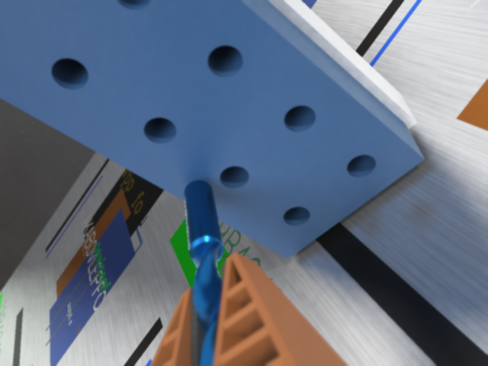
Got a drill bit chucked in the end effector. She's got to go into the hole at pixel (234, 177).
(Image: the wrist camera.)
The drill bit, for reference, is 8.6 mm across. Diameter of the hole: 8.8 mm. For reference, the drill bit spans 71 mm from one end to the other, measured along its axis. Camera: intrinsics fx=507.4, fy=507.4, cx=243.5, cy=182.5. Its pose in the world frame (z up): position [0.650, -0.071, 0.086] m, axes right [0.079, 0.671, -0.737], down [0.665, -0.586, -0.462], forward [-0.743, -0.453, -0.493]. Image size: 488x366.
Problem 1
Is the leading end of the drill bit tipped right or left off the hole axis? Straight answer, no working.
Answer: left
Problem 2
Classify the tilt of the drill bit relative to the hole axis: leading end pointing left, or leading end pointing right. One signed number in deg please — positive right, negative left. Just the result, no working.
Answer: -4
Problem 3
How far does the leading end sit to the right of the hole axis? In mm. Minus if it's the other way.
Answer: -11.1
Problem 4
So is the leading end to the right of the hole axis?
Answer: no
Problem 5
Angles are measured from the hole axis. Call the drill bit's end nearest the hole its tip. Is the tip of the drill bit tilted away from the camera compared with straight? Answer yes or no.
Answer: yes
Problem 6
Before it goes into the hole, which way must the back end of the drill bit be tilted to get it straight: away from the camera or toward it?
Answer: The back end must be tilted 14° away from the camera.
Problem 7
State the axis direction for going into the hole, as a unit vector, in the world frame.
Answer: [-1.00, 0.00, 0.00]
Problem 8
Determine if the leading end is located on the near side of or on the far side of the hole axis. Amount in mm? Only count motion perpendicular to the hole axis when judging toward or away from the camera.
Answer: 2.7 mm to the far side
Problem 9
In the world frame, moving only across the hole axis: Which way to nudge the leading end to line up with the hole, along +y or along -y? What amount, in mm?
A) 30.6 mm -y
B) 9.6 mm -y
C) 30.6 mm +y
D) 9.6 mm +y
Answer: D
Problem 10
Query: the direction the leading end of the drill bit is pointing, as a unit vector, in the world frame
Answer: [-0.97, -0.23, -0.11]
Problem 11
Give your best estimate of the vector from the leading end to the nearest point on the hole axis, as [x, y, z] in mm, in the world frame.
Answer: [0.0, 9.6, -6.3]
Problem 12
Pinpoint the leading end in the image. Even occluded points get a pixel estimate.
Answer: (198, 191)
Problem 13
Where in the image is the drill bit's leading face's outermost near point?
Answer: (197, 181)
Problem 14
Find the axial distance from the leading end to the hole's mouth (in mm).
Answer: 2.3
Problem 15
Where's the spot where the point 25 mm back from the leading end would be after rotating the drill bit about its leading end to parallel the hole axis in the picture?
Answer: (199, 255)
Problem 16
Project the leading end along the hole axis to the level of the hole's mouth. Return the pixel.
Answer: (198, 186)
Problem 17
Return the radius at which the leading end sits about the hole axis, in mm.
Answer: 11.4
